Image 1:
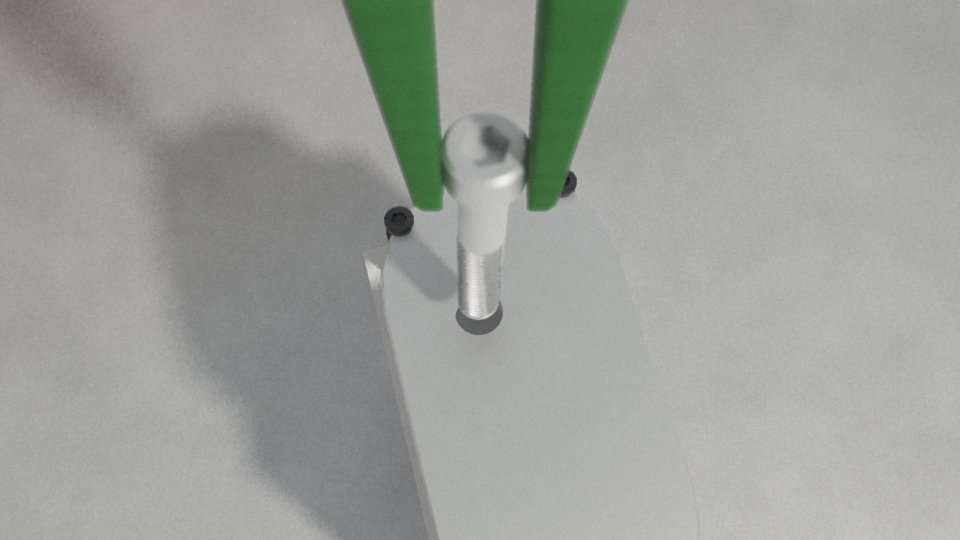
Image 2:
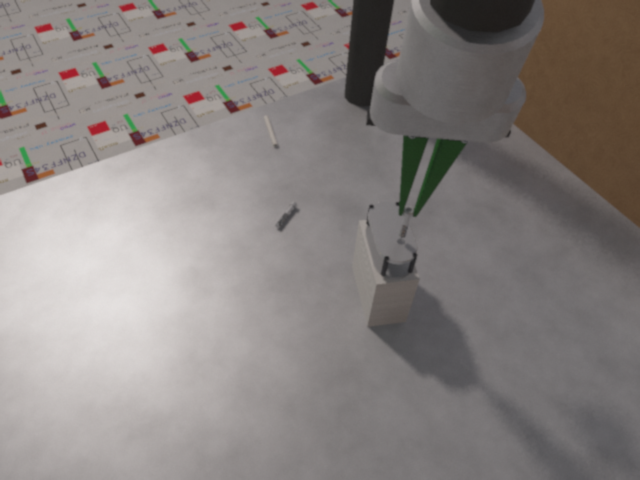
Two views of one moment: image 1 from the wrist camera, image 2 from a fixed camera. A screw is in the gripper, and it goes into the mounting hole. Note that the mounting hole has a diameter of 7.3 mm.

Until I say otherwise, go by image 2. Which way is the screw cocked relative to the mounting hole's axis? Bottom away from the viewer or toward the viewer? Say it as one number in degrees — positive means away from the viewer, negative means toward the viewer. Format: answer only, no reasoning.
6
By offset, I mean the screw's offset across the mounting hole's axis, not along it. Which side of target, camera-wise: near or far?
Far.
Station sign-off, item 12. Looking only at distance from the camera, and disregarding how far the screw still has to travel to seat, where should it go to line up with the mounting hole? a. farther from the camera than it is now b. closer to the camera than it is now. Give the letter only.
b
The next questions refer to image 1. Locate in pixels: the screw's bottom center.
(478,301)
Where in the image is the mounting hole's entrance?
(478,311)
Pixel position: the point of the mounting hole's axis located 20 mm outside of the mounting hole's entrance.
(477,268)
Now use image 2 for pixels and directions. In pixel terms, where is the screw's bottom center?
(402,235)
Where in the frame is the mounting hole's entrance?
(401,241)
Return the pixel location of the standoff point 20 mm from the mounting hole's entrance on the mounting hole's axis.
(404,227)
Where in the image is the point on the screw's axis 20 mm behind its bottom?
(405,223)
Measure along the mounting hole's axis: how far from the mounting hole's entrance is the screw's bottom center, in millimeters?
7.9 mm
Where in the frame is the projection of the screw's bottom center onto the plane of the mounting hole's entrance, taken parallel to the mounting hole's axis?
(401,240)
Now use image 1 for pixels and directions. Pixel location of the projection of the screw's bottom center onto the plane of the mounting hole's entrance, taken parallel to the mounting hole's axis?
(478,316)
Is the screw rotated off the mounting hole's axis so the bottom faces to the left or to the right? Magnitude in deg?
2 degrees left
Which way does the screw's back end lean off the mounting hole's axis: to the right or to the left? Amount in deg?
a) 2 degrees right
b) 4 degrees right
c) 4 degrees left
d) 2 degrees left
a
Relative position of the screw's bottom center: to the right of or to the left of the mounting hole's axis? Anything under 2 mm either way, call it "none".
none
